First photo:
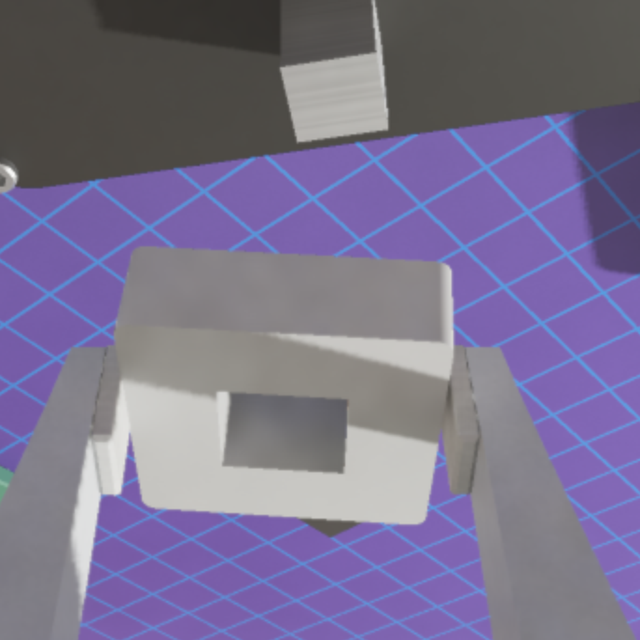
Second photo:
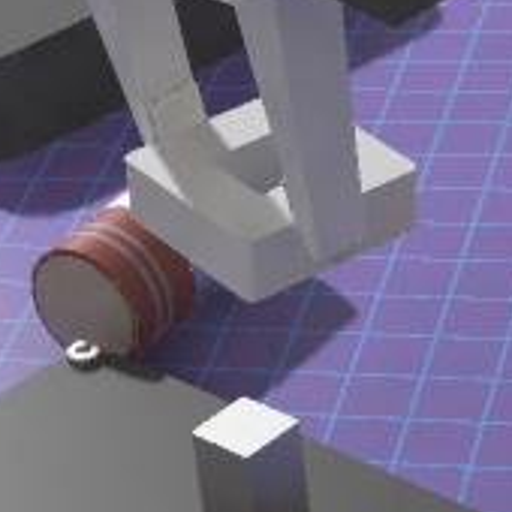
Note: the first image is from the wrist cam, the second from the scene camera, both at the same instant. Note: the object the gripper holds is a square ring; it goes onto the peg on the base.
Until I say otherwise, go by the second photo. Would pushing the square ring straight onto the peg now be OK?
Not yet. Swing the square ring's tail end 3 degrees left and 3 degrees to the far side, pivoting on its leading end. Turn it 11 degrees counterclockwise, as seen from its tail end. Shift the square ring 8.7 mm left and 1.5 mm to the far side. Then slide it straight on.
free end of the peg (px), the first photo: (335, 99)
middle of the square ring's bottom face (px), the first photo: (290, 354)
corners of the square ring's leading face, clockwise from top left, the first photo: (130, 243), (453, 260), (423, 447), (157, 431)
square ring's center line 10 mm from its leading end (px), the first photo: (283, 425)
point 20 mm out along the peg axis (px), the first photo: (339, 200)
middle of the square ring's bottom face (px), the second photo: (273, 221)
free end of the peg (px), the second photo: (245, 426)
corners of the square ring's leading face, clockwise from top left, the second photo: (126, 216), (293, 143), (421, 226), (250, 306)
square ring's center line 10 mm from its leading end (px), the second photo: (269, 168)
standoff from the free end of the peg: 39.0 mm
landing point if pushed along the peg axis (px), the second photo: (298, 424)
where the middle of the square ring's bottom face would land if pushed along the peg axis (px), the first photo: (291, 137)
